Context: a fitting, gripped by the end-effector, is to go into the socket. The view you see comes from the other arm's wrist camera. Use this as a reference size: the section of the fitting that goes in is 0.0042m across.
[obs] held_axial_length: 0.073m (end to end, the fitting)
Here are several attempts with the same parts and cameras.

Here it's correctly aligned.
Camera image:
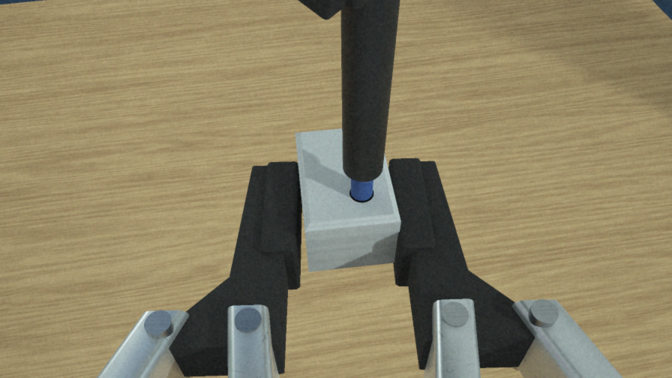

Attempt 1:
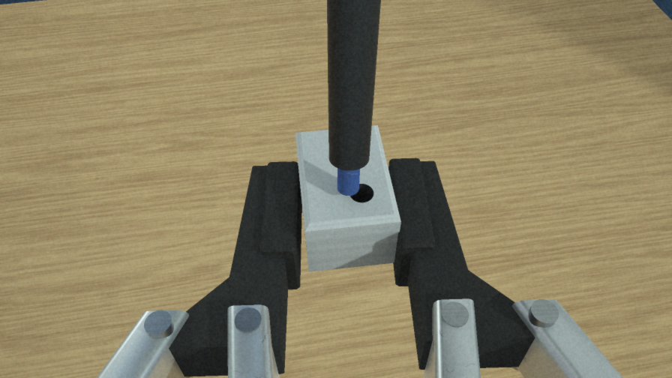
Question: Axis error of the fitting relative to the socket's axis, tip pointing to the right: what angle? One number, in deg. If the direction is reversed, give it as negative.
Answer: -1

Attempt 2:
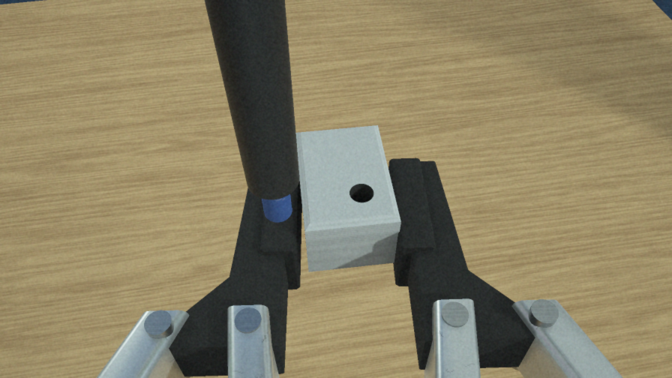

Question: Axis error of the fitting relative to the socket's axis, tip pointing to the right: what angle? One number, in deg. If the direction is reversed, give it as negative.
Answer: 0

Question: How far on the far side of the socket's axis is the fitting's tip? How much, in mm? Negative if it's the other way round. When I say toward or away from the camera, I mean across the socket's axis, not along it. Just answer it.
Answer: -16.0

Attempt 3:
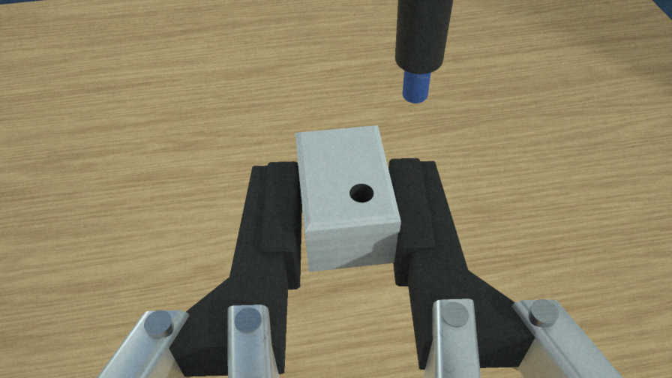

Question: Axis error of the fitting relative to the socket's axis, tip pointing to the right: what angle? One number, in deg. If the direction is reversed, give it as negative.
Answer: 1

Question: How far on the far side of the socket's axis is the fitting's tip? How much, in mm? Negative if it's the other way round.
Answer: 4.1

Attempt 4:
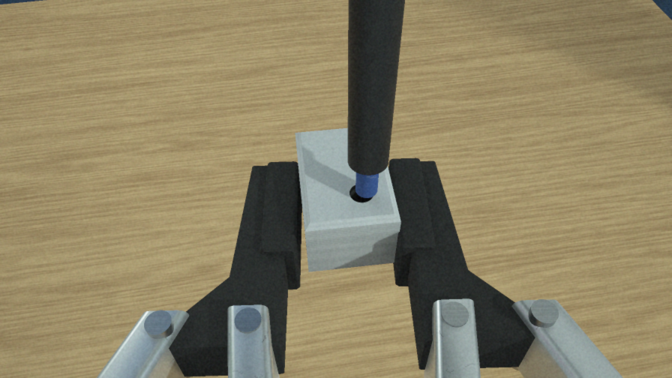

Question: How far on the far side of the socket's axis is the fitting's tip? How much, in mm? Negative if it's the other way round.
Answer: -0.5
